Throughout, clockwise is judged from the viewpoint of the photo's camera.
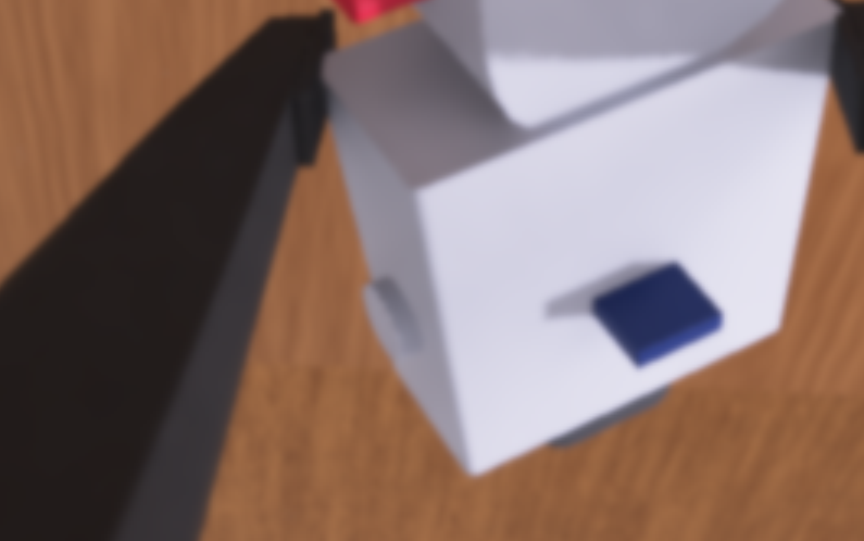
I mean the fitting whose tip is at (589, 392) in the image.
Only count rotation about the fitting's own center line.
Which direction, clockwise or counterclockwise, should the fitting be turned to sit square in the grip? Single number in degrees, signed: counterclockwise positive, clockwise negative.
-30

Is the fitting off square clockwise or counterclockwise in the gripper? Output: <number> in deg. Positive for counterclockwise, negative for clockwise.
+30
